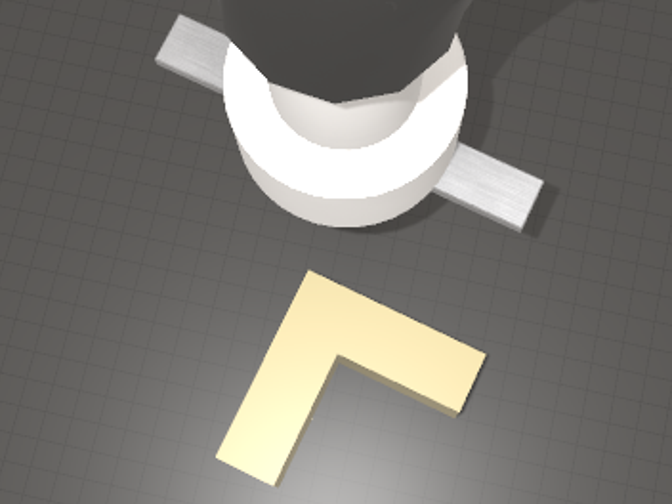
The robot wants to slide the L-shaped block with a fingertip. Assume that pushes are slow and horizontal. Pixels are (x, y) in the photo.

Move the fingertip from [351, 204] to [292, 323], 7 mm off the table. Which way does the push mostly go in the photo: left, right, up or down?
down

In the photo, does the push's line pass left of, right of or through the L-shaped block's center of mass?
Left of it

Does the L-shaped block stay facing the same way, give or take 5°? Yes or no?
No
